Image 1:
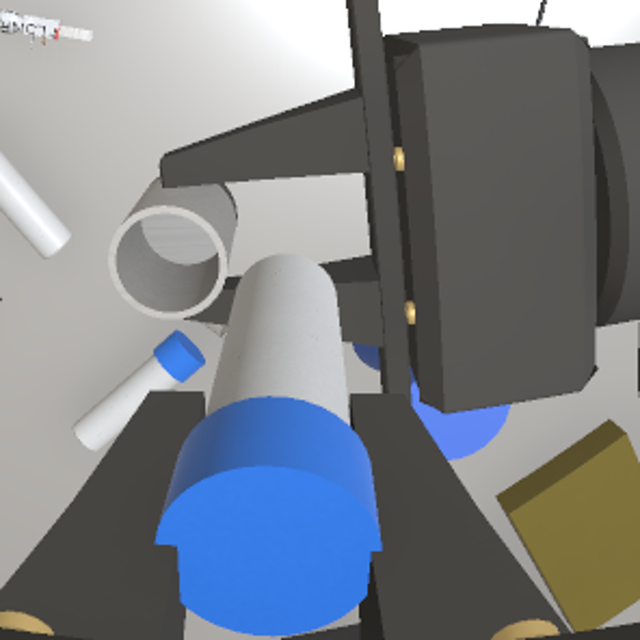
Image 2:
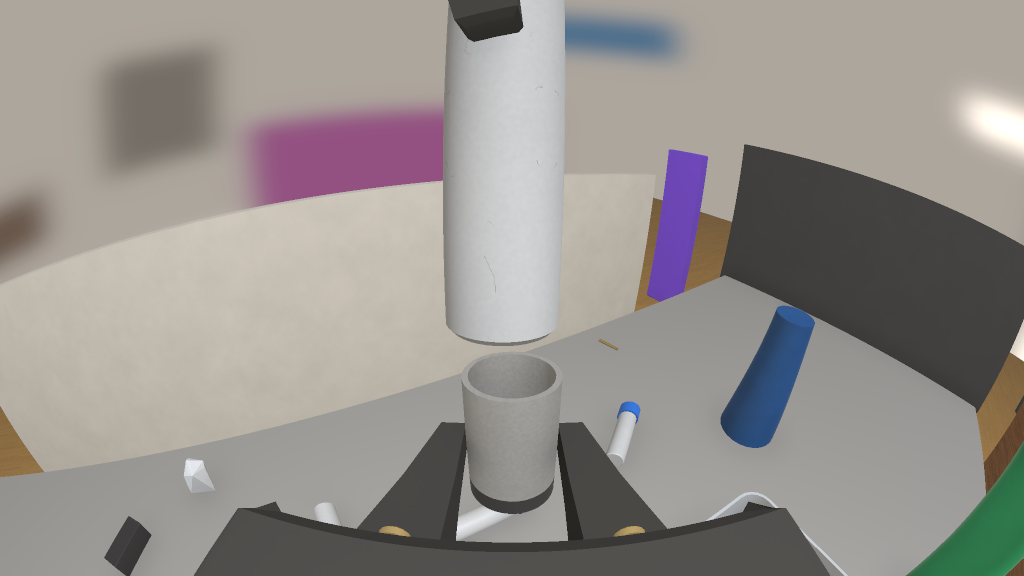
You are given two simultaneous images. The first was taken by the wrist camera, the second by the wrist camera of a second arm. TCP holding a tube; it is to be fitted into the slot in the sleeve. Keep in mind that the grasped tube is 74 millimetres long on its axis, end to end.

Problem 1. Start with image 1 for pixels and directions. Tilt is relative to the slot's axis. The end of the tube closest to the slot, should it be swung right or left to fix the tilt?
It should be swung left.

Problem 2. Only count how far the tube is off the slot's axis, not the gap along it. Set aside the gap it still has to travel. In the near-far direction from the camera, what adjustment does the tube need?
Move it farther from the camera.

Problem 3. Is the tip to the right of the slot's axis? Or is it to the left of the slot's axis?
Right

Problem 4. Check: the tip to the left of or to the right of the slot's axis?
Right
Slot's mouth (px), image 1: (167, 263)
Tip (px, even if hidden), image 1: (286, 300)
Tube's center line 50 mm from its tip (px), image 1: (276, 438)
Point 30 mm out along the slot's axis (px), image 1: (144, 317)
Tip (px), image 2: (501, 325)
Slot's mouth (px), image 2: (511, 374)
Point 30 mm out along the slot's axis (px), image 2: (512, 256)
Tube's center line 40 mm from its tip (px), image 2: (505, 75)
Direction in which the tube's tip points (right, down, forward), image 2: [-0.02, 0.96, 0.27]
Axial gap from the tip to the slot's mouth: 24 mm
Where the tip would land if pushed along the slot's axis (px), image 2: (503, 437)
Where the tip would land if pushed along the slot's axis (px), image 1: (285, 259)

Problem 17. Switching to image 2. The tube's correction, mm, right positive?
2 mm
